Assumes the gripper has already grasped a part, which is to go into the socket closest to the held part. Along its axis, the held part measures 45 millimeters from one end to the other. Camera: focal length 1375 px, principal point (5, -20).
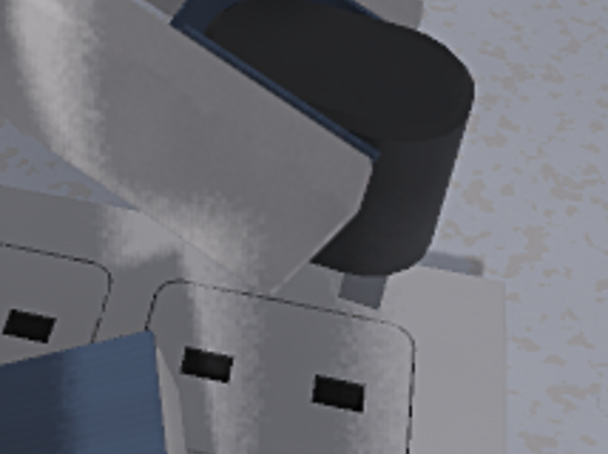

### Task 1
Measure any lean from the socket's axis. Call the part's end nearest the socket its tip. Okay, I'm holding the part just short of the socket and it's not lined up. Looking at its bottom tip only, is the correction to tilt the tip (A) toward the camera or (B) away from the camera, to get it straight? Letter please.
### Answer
A
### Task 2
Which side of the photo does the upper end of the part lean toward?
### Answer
The right.
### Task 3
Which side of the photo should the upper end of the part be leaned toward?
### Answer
The left.
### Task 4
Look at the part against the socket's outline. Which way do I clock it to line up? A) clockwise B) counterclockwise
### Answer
B
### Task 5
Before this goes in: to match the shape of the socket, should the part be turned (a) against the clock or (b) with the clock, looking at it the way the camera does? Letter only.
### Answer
a
